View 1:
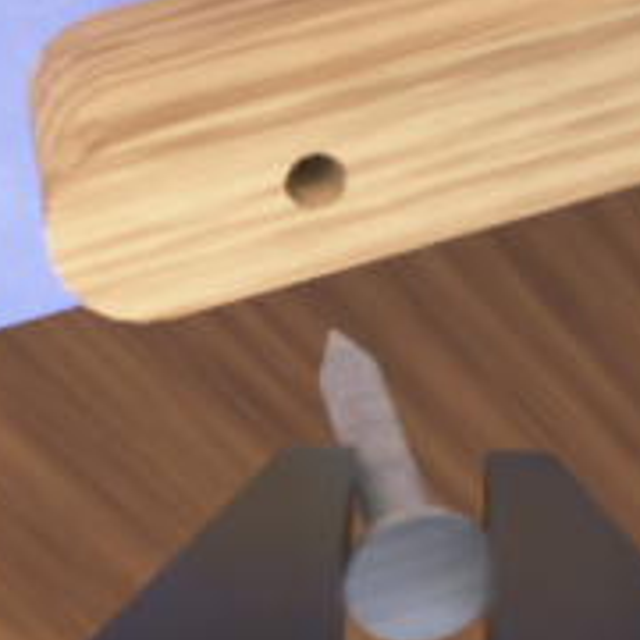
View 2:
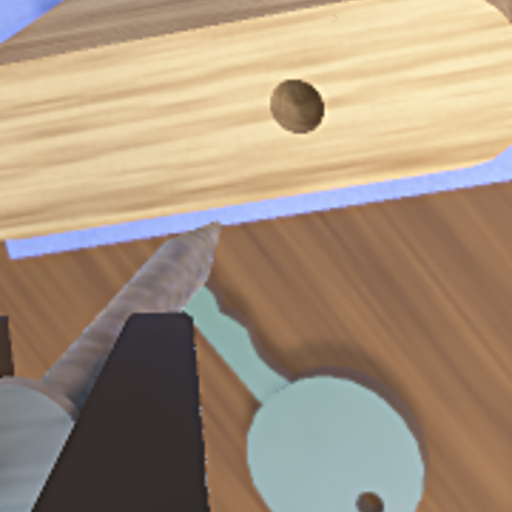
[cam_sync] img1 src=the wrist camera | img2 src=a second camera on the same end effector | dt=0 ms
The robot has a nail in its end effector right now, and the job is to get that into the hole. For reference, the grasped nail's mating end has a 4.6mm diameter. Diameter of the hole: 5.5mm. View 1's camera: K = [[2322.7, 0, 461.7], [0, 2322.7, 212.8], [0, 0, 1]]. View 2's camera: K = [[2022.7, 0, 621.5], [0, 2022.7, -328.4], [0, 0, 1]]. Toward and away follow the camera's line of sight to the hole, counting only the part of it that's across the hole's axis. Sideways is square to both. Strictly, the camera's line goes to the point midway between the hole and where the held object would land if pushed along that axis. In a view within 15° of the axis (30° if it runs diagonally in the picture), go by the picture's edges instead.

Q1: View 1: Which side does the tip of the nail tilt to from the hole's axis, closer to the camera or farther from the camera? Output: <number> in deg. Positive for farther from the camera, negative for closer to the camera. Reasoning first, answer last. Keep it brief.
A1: If it were straight, the nail would be seen about 33° from end-on
It's seen about 31° from end-on
Its rear end leans 33 - 31 = 2° closer to the camera, so its tip points farther from the camera
Answer: 2
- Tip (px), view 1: [333, 333]
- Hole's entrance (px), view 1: [316, 181]
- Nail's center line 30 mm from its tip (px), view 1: [411, 552]
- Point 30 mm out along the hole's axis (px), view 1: [381, 361]
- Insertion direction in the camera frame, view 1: [-0.22, -0.47, 0.86]
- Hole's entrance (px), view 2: [297, 106]
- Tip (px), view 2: [217, 224]
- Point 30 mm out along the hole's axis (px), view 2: [161, 246]
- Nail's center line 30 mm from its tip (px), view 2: [42, 426]
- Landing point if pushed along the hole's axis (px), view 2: [325, 108]
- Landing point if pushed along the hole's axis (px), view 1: [283, 183]
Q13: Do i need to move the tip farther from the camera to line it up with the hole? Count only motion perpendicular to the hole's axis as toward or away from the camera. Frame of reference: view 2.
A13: Yes
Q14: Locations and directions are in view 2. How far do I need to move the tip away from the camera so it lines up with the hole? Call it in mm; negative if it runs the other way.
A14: 1.9
